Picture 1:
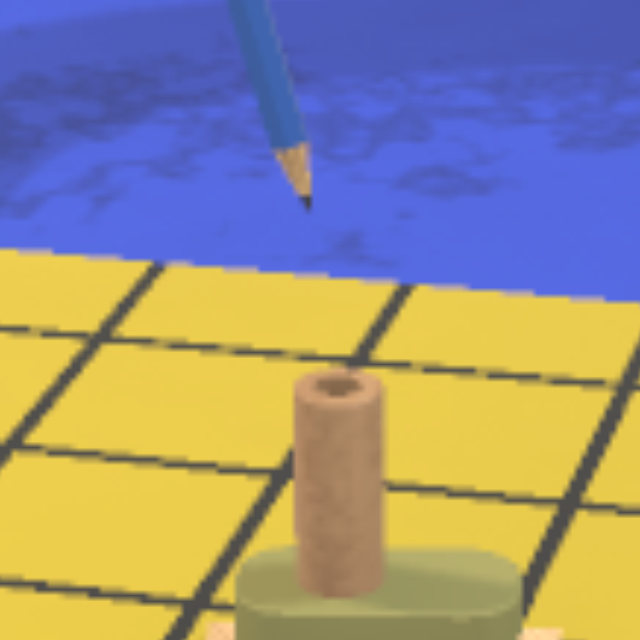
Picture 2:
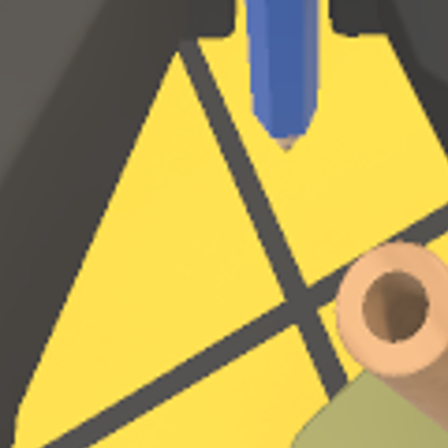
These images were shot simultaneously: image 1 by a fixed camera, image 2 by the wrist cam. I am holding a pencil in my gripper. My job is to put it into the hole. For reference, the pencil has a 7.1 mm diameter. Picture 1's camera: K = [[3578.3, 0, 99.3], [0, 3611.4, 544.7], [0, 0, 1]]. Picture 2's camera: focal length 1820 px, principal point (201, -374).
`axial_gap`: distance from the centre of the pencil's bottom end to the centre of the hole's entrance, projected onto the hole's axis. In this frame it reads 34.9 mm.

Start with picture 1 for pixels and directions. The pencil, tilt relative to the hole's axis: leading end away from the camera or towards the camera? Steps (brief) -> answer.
If it were straight, the pencil would be seen about 69° from end-on
It's seen about 83° from end-on
Its back end leans 83 - 69 = 14° away from the camera, so its leading end points towards the camera
Answer: towards
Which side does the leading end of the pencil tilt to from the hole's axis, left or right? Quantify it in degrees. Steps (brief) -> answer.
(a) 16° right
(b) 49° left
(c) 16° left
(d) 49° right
Leading end at (310, 211)
30 mm back along its center line: (258, 39)
If it were straight, that would be at (307, 40)
The difference has a component of 49.2 px left
At about 5.99 px/mm, that's 49.2 / 5.99 = 8.2 mm
Its back end leans asin(8.2 / 30) = 16° that way, so its leading end points right
Answer: a
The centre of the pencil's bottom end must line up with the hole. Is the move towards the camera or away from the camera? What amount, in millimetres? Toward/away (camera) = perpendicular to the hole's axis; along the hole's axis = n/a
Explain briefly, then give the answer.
Picture 1: leading end at (310, 211), hole at (338, 386)
Picture 2: leading end at (286, 148), hole at (395, 306)
Let g be the gap along the axis, d the offset away from picture 1's camera, and s the offset to the right in picture 1
s ≈ -4.4 mm
In picture 1 it looks 29.5 mm out along the axis: 0.92 g + 0.4 d = 29.5
In picture 2 it looks 19.5 mm out along the axis: 0.41 g - 0.91 d + 0.11 s = 19.5
Solving: g = 34.8 mm, d = -6.3 mm
Answer: 6.3 mm away
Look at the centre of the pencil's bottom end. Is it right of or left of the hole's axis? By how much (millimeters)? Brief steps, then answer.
Leading end at (310, 211), hole at (338, 386)
Gap along the axis ≈ 34.9 mm
Pushed straight in, it lands at (313, 401)
Its miss has a component of 25.3 px left
Scale that way ≈ 5.74 px/mm
Offset = 25.3 / 5.74 = 4.4 mm
Answer: 4.4 mm left
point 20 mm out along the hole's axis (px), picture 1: (336, 279)
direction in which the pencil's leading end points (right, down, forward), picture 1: [0.30, 0.94, 0.19]
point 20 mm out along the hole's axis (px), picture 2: (339, 257)
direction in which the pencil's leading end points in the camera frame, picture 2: [0.05, 0.60, 0.80]
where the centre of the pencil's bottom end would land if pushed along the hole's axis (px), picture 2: (388, 244)
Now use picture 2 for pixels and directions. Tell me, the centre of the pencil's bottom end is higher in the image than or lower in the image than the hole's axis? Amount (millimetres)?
7.6 mm higher
